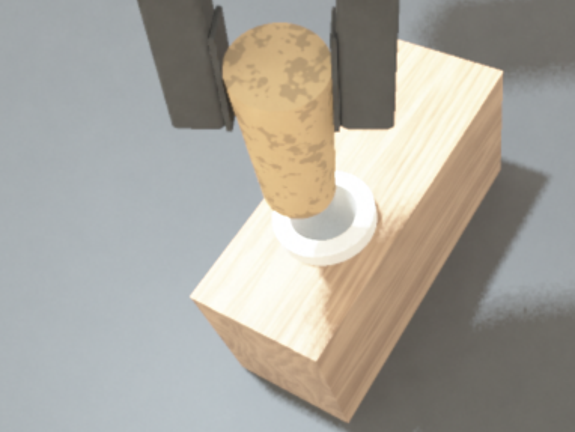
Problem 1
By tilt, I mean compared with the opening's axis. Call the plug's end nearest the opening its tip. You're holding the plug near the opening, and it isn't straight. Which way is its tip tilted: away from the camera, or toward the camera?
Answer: away
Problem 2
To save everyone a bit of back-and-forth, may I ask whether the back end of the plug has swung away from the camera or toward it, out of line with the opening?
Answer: Toward
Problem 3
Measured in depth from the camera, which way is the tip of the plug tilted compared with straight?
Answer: Away from the camera
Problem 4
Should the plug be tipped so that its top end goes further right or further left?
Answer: left
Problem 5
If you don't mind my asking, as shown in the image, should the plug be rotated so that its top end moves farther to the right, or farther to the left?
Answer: Its top end should move 5° farther to the left.
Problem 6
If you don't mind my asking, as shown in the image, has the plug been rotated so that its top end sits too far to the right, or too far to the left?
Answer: Its top end sits 5° too far to the right.
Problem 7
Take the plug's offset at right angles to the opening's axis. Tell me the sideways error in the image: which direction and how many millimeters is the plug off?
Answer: Left, 3.3 mm
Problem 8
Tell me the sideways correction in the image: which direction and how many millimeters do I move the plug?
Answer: Right, 3.3 mm
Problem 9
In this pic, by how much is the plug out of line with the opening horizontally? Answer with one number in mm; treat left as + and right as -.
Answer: +3.3 mm
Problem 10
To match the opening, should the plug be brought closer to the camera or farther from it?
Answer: Farther
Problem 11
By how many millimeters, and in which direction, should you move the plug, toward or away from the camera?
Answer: 7.4 mm away from the camera
